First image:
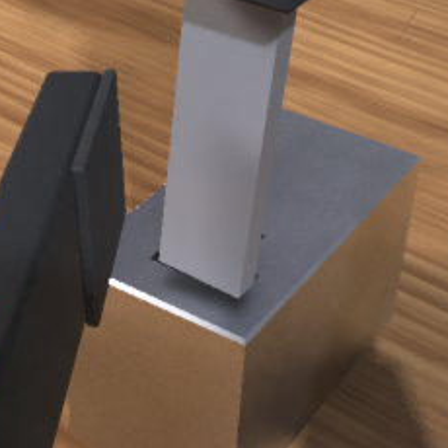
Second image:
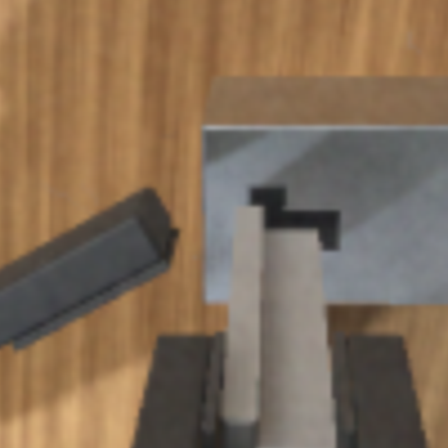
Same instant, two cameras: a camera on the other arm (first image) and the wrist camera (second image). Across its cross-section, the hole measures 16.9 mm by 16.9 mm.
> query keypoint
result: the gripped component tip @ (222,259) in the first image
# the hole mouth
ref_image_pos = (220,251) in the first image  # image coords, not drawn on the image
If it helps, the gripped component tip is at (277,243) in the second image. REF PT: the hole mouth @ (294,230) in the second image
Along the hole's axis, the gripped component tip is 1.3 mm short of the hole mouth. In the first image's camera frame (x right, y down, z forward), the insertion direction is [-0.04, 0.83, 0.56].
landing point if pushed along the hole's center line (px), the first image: (221,265)
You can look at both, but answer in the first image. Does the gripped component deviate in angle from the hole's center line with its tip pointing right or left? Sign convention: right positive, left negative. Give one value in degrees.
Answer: -3
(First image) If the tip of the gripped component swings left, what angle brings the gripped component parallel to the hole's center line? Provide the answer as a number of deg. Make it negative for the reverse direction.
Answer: -3
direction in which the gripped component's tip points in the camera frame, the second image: [0.06, -0.54, 0.84]
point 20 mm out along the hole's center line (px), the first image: (227,149)
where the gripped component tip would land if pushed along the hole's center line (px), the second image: (277,241)
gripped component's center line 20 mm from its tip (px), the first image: (236,156)
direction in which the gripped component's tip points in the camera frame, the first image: [-0.10, 0.81, 0.57]
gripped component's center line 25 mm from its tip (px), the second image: (277,303)
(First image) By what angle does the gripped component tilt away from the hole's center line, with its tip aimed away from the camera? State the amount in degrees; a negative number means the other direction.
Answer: 1
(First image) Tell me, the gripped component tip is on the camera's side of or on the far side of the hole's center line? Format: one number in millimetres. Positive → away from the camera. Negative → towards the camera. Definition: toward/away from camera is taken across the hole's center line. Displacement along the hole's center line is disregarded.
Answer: -3.7
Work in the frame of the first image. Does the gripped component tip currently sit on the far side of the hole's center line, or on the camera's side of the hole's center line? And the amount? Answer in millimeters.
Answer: 3.7 mm to the camera's side
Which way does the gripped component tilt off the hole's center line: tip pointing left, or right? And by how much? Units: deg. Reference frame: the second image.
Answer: 0 deg
